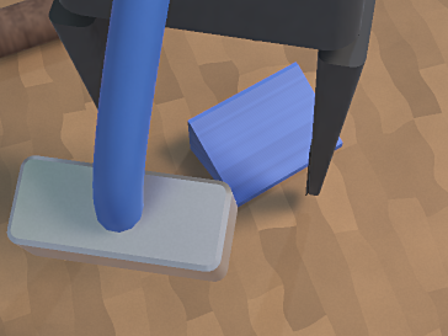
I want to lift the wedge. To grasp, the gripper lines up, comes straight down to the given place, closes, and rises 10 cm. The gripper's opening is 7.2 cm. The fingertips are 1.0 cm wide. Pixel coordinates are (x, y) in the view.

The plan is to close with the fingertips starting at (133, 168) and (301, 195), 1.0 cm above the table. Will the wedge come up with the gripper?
No.
